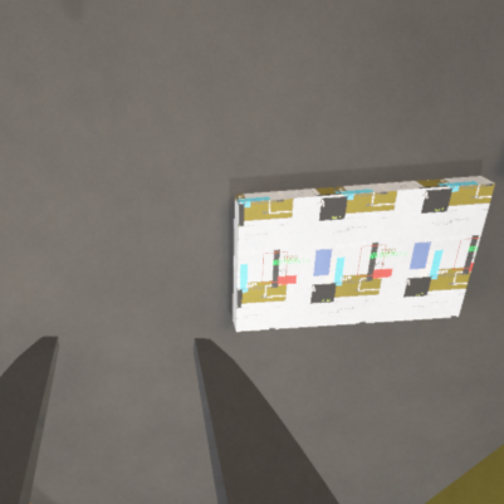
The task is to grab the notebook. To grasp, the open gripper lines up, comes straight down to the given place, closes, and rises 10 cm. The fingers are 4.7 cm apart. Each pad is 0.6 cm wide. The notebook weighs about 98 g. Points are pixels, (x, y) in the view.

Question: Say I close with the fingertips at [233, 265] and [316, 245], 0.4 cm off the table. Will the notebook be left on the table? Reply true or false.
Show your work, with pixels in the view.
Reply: Way in: a finger hits the notebook at [319, 247].
Answer: true
